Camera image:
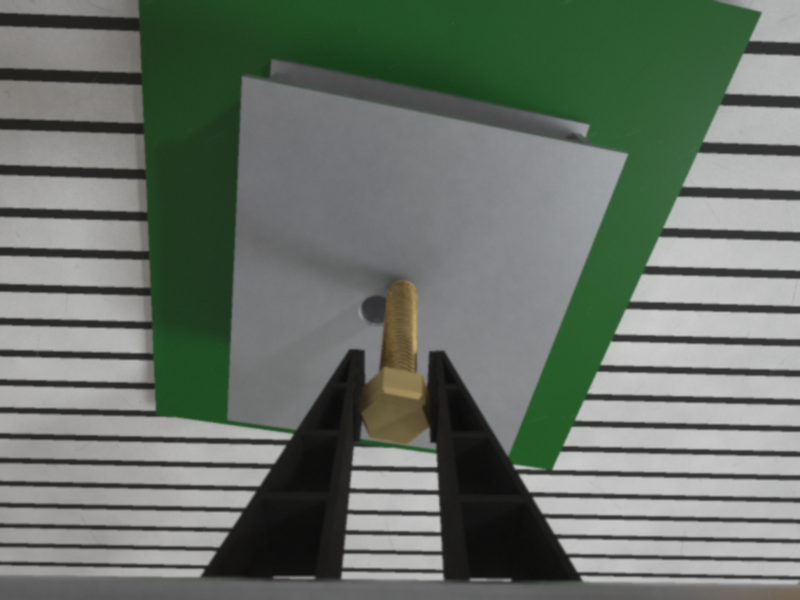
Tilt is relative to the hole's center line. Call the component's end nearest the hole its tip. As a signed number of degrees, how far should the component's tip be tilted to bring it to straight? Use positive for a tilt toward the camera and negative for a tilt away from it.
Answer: +2°

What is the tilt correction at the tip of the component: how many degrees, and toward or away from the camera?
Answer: 2° toward the camera

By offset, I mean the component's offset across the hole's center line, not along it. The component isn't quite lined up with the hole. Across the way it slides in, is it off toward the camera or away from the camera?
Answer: toward

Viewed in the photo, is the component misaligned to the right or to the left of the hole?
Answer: Right

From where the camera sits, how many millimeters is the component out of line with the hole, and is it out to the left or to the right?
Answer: 8.2 mm, to the right
